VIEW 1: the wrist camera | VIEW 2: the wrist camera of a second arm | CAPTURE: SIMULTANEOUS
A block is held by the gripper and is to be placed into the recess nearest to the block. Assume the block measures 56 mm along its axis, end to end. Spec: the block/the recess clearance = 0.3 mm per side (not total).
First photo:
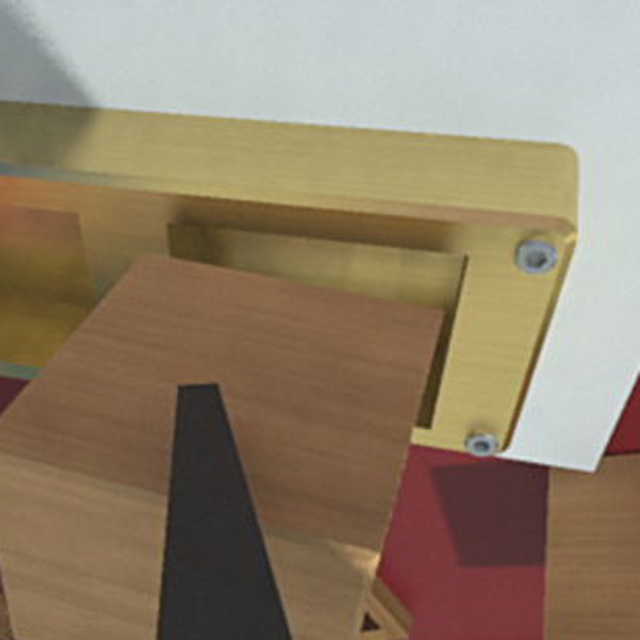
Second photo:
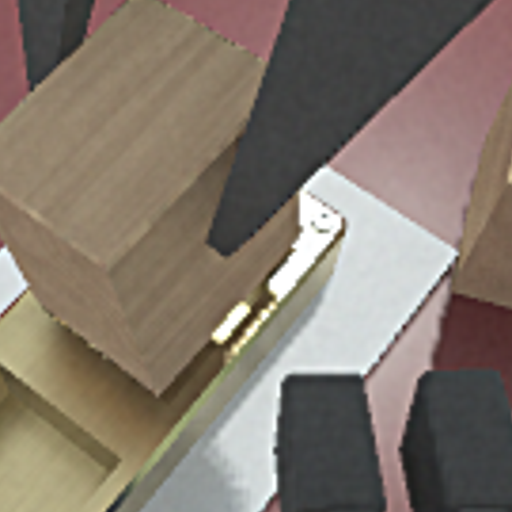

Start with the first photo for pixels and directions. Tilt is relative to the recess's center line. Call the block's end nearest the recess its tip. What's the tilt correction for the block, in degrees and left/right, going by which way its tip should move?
4° left
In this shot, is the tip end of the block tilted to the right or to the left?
It's tilted to the right.
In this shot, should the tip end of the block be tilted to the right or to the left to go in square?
It should be tilted to the left.
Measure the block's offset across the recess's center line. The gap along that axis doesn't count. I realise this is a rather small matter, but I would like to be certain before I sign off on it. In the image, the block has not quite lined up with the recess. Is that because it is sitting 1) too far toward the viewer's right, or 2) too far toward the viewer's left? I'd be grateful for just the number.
2
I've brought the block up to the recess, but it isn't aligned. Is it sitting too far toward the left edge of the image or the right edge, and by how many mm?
The left edge, 2.3 mm
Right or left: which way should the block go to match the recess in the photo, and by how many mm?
Right, 2.3 mm
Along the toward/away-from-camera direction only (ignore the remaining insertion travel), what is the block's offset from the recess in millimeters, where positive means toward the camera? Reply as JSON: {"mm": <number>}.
{"mm": -2.3}
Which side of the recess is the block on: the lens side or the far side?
the far side
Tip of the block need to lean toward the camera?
Yes
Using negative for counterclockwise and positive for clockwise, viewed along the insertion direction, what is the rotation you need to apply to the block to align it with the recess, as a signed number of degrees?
-3°
